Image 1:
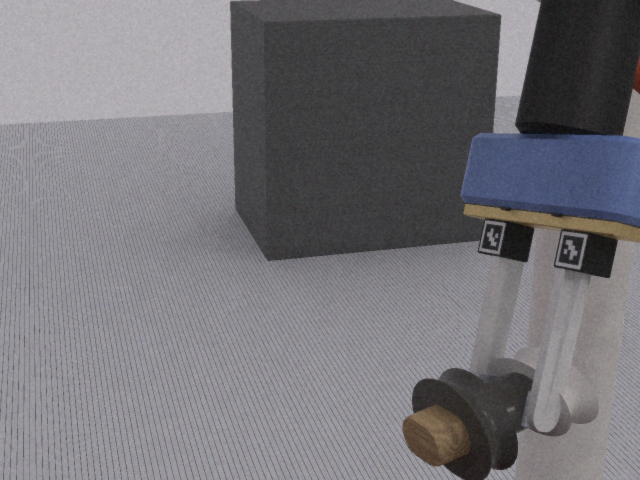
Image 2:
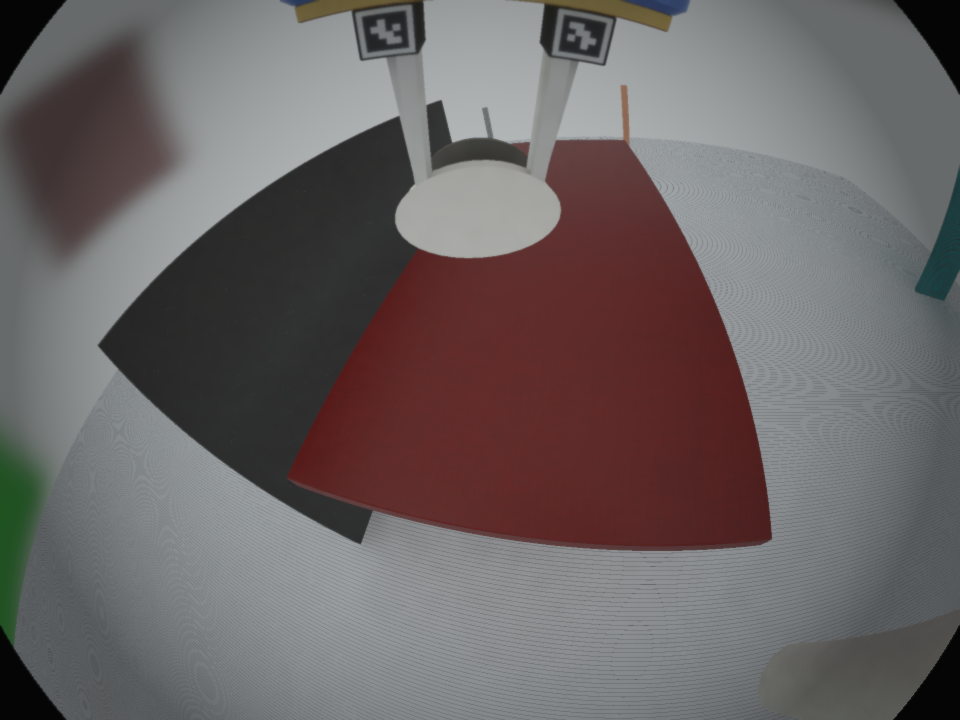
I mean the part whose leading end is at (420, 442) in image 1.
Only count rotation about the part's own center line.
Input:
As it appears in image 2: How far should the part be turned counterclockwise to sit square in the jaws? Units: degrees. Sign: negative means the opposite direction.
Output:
-5.5
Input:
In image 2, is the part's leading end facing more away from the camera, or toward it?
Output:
away
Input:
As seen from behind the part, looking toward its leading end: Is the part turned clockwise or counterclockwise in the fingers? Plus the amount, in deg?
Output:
counterclockwise, 5.5°
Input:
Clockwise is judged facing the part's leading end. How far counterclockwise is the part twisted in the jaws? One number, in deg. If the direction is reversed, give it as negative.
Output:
-5.5
